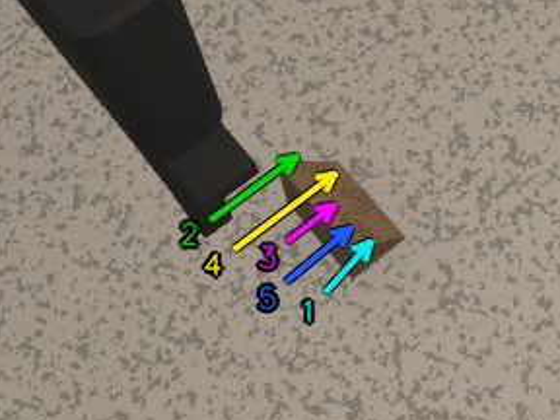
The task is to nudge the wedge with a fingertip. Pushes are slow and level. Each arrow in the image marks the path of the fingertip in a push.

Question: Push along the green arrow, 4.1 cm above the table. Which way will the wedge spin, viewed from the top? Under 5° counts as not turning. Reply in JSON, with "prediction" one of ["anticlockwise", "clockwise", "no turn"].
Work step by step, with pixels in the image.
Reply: The push goes from [211, 219] to [295, 157].
In the image, it goes mostly right.
The center of mass is at [336, 214]. Projected to the push's height, it's at [335, 194].
The push's line passes above the center of mass.
Pushing right, above the center of mass, turns it clockwise.
Answer: {"prediction": "clockwise"}
